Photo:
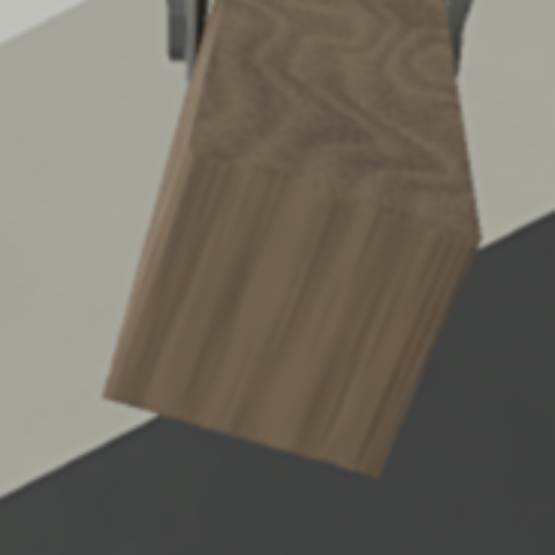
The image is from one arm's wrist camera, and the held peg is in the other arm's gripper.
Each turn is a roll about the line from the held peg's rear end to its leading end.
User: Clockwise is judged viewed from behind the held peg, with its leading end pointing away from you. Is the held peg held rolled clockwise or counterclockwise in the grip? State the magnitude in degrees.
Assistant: counterclockwise, 16°

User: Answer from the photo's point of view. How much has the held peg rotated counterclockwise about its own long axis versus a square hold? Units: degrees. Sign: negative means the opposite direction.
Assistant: -16
